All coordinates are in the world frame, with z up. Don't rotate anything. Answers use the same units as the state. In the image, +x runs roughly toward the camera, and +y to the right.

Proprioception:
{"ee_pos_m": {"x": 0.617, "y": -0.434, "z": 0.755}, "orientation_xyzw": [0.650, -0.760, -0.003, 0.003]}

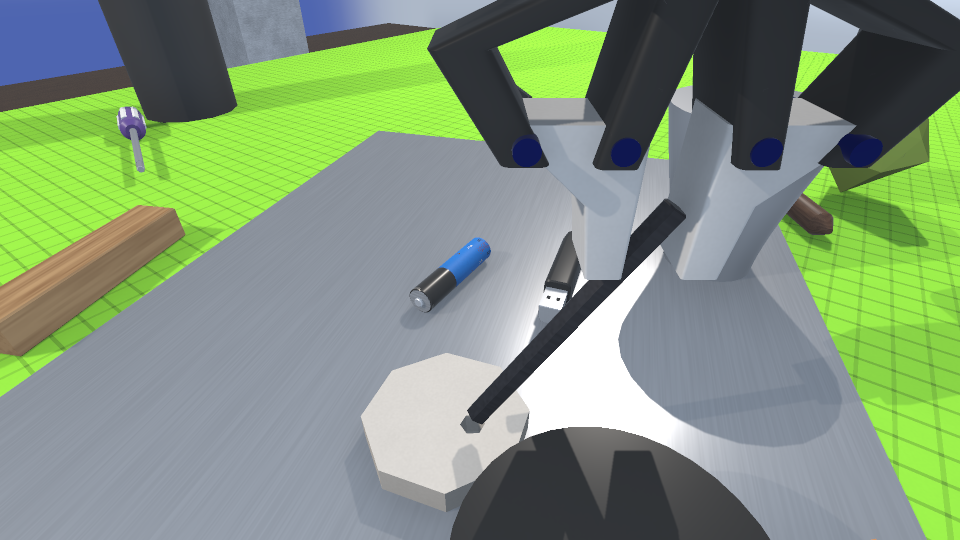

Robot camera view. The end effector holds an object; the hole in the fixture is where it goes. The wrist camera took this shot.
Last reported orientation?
[0.650, -0.760, -0.003, 0.003]
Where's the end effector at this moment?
{"x": 0.617, "y": -0.434, "z": 0.755}
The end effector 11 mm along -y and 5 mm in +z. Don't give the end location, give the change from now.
{"x": 0.000, "y": -0.011, "z": 0.005}
